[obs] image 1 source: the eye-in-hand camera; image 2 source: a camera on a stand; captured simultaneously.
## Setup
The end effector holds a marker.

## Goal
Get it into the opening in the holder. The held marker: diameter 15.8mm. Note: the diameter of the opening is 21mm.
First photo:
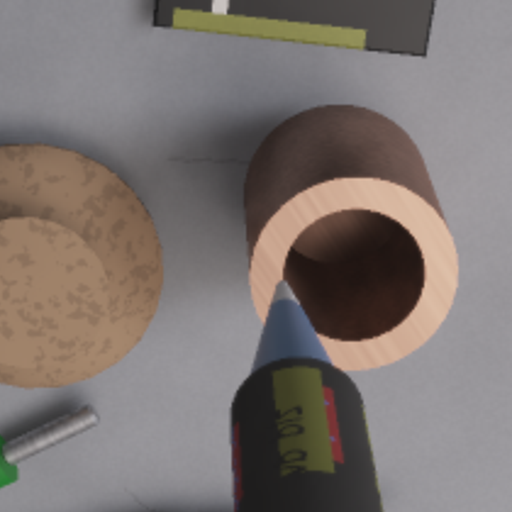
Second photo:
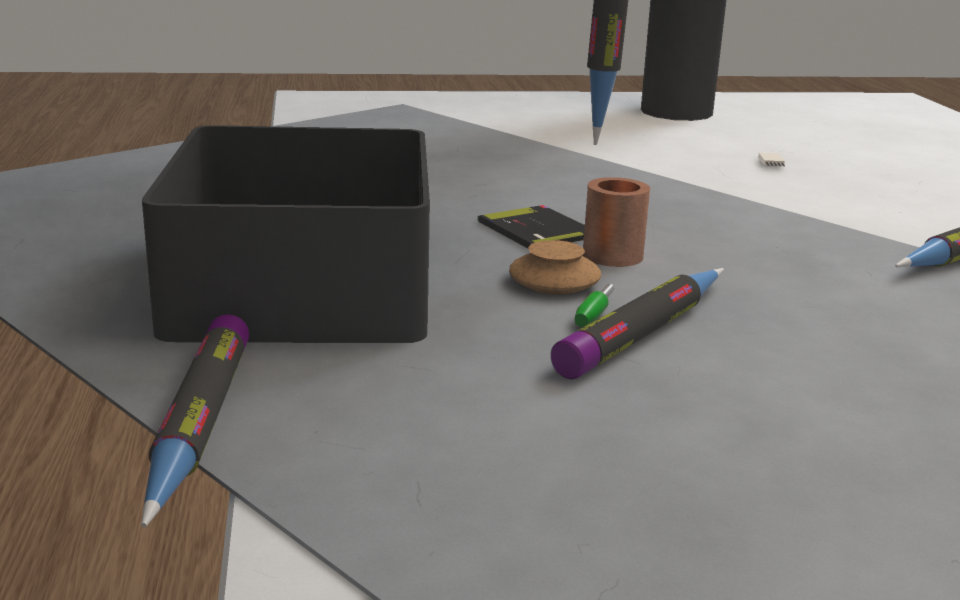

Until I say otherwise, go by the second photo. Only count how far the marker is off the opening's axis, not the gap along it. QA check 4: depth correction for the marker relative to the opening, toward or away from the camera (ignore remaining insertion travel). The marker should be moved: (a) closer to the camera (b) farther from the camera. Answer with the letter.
b
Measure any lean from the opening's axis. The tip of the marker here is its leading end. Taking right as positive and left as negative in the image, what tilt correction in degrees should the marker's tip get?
2°
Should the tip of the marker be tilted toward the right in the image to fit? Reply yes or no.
yes
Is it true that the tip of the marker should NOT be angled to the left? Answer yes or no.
yes
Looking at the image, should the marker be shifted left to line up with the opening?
No
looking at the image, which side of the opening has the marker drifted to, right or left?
left
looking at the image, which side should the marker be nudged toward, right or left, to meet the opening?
right
